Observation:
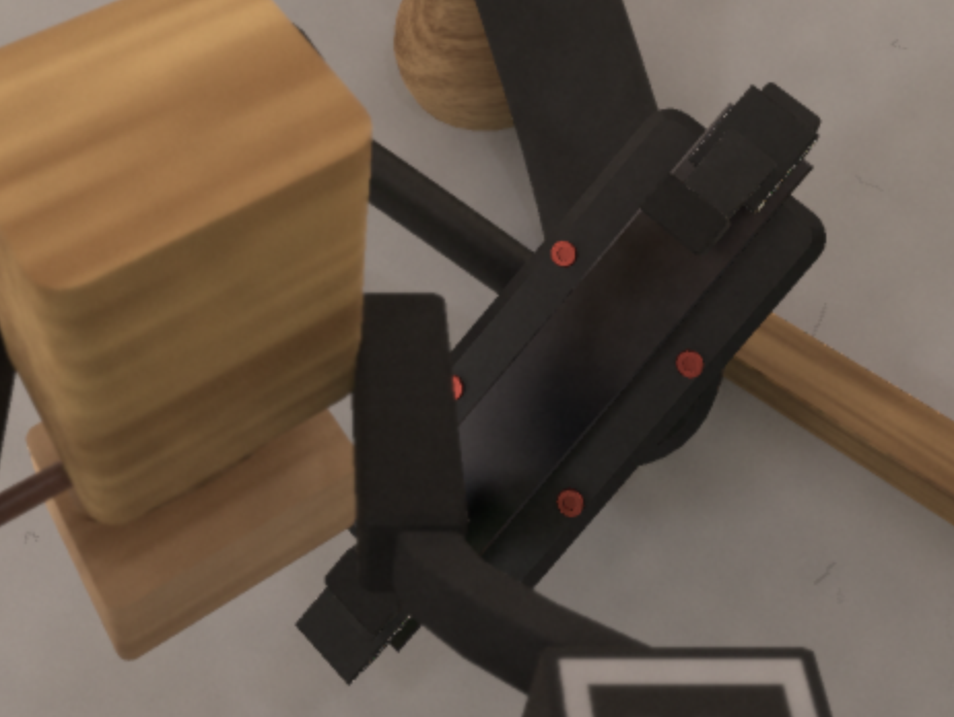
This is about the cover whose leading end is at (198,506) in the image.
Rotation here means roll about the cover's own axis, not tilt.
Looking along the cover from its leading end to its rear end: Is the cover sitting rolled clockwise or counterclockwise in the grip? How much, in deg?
31° clockwise
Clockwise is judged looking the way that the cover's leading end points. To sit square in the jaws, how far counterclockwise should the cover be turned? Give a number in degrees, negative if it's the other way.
-31
